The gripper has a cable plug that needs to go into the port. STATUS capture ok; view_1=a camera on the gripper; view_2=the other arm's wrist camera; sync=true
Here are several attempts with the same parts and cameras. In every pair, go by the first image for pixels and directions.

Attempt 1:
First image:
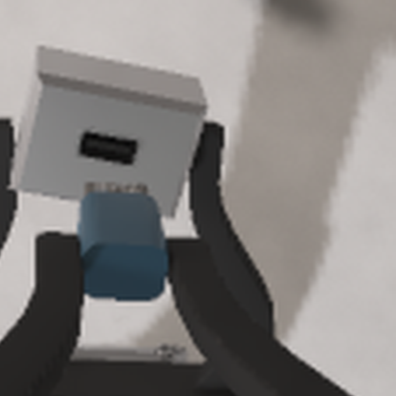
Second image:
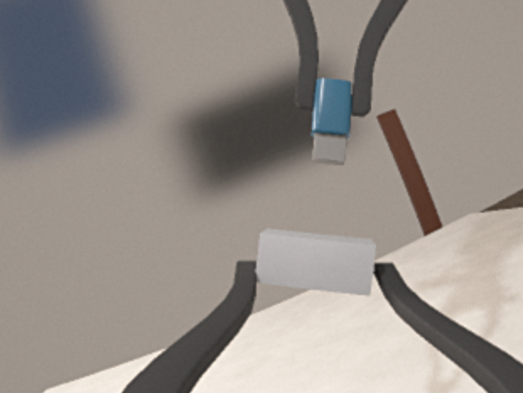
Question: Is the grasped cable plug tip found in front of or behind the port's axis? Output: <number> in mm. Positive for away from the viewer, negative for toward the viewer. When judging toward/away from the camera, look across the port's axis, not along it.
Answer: -2.7
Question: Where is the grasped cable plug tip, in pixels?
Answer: (115, 196)

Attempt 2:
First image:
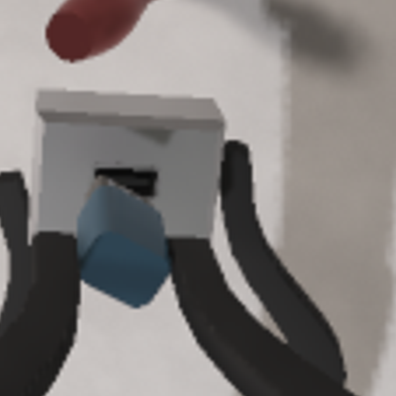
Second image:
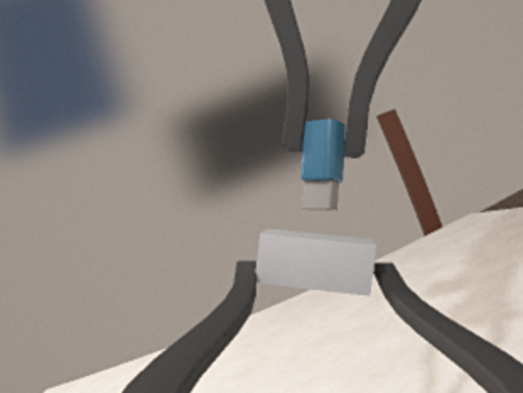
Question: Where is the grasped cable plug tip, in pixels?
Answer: (118, 199)
